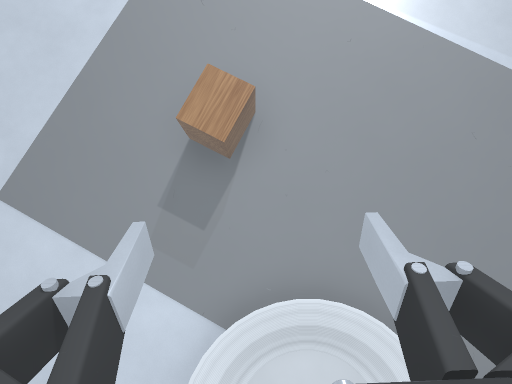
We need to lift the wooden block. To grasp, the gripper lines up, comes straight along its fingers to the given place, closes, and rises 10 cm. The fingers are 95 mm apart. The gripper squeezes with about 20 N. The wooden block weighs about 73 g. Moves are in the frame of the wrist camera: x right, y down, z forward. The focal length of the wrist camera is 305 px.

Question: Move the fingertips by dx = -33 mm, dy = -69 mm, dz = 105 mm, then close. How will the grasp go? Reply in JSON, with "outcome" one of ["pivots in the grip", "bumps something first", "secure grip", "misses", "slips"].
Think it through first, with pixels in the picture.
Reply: Open fingertips: (154, 131) and (274, 127)
Their height above the table: 53 mm
Way in: clear.
The fingers overlap it by 5 mm from their tips.
They meet a corner or a slope.
That's too steep for friction to hold.
Answer: {"outcome": "slips"}
